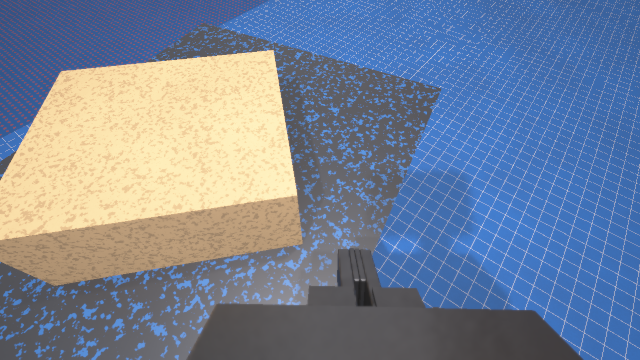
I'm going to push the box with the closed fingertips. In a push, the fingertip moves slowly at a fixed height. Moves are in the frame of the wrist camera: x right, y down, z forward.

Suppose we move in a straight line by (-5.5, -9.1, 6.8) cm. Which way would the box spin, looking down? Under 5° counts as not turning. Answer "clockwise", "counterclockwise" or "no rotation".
counterclockwise

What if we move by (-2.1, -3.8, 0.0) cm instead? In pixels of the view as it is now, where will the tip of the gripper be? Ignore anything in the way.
(305, 178)

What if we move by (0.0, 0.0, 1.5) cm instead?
(350, 255)

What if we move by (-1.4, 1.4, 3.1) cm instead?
(321, 273)
